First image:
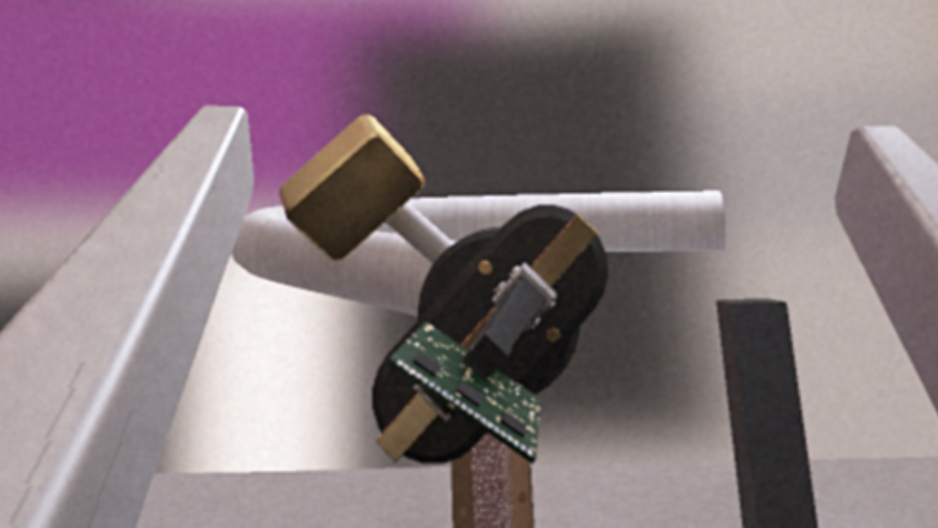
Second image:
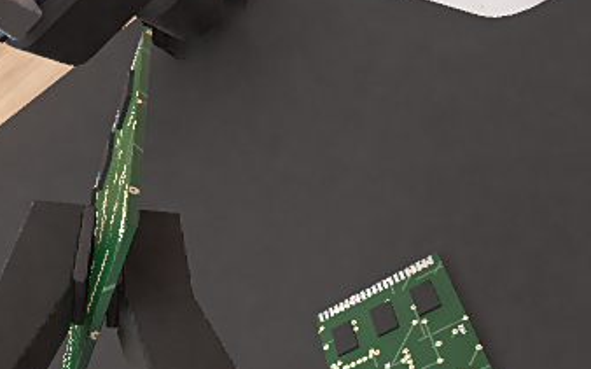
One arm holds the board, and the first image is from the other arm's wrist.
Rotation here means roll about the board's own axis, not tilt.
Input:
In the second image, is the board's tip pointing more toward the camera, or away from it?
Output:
away
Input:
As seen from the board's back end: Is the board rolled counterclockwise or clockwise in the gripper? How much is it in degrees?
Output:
clockwise, 11.7°
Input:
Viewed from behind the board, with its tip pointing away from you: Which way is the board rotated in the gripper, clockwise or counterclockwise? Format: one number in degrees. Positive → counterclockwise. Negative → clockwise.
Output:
-11.7
